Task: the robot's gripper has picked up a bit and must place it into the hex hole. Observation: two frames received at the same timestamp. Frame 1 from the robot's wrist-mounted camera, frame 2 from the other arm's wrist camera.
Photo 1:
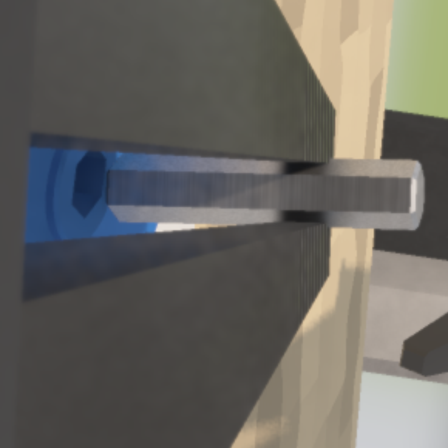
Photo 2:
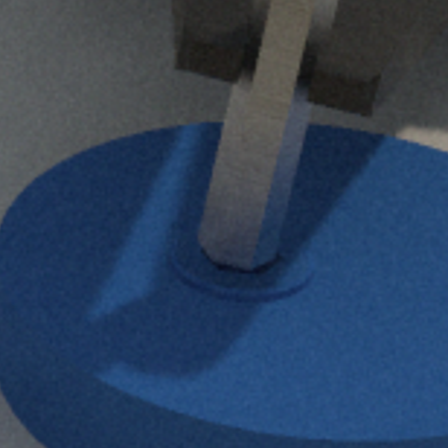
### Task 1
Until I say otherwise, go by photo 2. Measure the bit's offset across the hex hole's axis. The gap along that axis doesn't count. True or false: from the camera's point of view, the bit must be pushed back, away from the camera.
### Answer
True
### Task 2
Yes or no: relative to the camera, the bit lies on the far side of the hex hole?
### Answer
No
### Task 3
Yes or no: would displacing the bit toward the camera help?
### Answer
No
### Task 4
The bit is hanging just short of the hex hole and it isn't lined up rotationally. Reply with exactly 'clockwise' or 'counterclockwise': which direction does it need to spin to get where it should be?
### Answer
counterclockwise
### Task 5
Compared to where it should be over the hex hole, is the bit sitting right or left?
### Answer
left
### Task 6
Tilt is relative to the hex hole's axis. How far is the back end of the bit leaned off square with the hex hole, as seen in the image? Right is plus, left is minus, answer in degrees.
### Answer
7.0°
